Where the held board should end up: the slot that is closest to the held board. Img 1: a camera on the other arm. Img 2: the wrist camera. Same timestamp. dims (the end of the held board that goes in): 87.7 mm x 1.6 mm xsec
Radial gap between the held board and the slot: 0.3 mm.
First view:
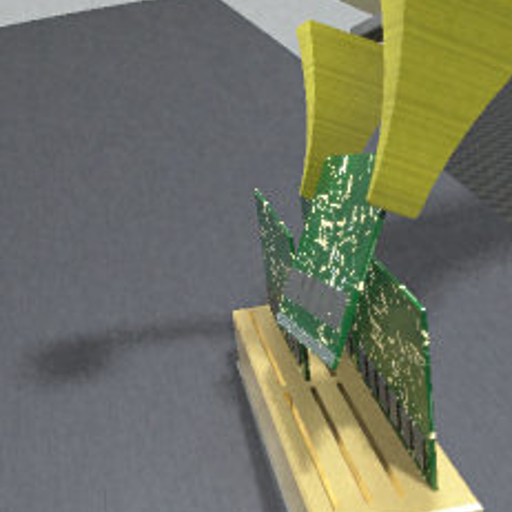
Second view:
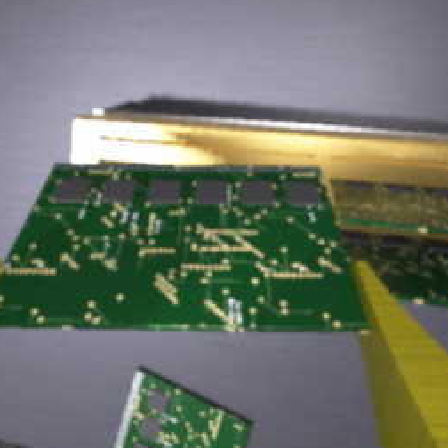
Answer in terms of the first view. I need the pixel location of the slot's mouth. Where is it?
[308, 443]
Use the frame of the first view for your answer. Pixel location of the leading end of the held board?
[301, 342]
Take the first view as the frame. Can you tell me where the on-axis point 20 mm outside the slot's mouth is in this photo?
[301, 385]
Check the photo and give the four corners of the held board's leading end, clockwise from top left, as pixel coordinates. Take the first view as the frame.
[276, 322], [280, 323], [334, 369], [329, 367]
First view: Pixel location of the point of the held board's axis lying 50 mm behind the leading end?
[350, 185]
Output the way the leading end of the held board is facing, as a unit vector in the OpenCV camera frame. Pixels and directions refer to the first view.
[-0.29, 0.93, 0.21]
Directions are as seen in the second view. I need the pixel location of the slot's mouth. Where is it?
[203, 145]
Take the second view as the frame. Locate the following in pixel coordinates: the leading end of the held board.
[188, 165]
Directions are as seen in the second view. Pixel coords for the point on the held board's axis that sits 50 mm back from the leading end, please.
[175, 291]
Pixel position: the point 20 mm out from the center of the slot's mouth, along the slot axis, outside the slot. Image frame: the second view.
[192, 153]
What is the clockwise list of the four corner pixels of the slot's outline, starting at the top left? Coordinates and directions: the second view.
[102, 135], [311, 151], [310, 157], [102, 140]
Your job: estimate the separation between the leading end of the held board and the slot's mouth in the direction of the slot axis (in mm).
33 mm
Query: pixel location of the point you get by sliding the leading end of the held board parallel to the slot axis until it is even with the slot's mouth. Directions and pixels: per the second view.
[206, 151]
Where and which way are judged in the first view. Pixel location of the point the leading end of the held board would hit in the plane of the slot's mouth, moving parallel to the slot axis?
[313, 440]
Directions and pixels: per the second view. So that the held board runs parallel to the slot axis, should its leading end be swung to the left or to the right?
right
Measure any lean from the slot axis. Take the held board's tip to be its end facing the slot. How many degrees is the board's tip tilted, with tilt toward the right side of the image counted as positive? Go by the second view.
-8°
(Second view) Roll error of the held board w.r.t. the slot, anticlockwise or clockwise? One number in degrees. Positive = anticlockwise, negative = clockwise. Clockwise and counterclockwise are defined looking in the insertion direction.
0
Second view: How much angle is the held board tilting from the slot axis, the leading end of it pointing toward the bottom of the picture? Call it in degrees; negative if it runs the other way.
-26
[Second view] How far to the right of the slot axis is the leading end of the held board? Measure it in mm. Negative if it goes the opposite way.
2
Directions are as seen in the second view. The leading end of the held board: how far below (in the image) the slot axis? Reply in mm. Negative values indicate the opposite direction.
2
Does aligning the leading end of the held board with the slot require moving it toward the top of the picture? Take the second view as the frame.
yes
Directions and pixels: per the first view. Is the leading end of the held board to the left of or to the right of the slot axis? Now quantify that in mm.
right, 2 mm
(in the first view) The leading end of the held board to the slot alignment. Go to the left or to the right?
left
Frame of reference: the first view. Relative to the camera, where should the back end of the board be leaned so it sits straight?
Toward the camera
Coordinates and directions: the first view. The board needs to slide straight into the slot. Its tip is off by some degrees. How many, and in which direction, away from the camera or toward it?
14 degrees, toward the camera.
